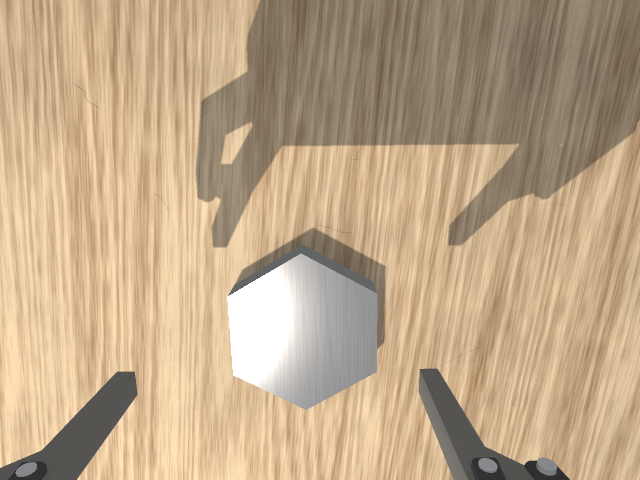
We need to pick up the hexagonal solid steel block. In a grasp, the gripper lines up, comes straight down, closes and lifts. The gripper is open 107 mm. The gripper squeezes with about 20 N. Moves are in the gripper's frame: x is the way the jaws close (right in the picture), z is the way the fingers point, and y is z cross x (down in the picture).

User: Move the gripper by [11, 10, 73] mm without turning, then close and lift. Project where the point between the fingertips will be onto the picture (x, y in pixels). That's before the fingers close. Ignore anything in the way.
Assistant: [310, 325]

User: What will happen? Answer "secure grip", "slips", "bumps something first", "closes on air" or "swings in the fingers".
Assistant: secure grip
